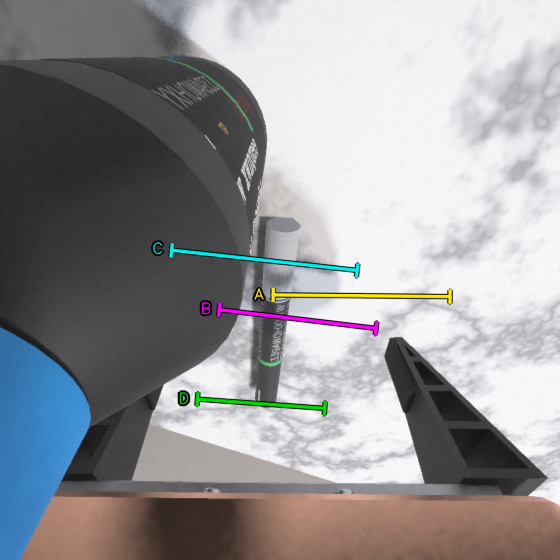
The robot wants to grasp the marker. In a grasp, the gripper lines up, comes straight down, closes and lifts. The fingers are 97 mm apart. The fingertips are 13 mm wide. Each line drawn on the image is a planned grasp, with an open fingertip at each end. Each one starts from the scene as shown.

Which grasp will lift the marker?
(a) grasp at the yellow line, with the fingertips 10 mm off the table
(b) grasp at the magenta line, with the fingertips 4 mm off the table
(b)

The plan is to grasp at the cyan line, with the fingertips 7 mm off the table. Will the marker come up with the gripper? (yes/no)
yes

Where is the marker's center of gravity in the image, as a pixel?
[272, 329]
